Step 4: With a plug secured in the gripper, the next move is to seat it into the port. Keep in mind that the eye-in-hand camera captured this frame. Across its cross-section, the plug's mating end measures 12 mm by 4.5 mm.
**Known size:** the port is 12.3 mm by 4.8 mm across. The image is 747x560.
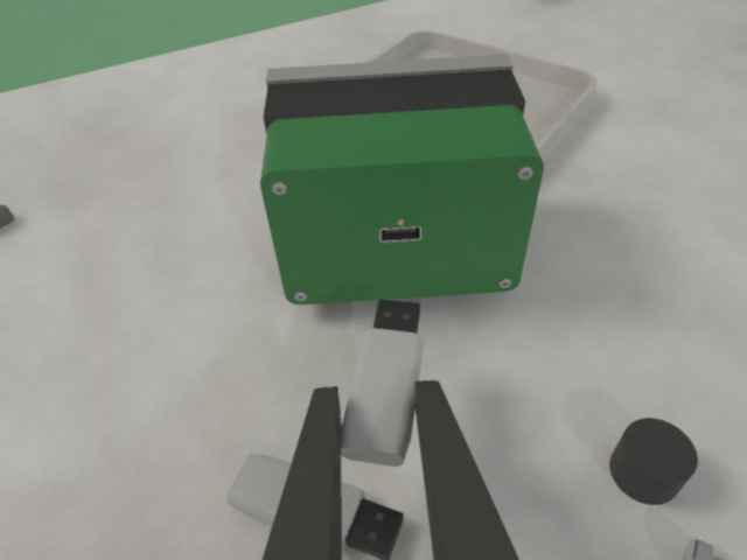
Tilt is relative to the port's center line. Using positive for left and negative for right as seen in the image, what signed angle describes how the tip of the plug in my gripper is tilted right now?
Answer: -12.8°
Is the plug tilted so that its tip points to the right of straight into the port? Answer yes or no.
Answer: yes
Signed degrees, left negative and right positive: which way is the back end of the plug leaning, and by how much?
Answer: -12.8°
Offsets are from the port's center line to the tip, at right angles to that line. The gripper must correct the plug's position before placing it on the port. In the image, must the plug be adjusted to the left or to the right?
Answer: To the right
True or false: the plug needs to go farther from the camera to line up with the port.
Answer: False
